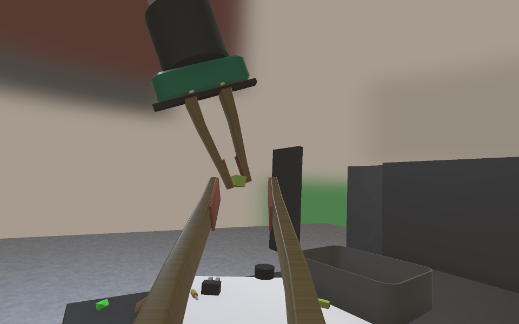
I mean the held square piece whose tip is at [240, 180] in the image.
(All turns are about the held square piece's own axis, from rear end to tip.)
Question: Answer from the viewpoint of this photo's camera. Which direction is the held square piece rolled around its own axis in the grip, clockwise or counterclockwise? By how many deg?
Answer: clockwise, 29°
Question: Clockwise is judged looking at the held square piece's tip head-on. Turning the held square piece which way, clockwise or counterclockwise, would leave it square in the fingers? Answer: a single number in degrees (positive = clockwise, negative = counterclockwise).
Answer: -29
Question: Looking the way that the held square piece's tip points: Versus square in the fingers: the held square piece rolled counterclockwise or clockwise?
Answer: counterclockwise
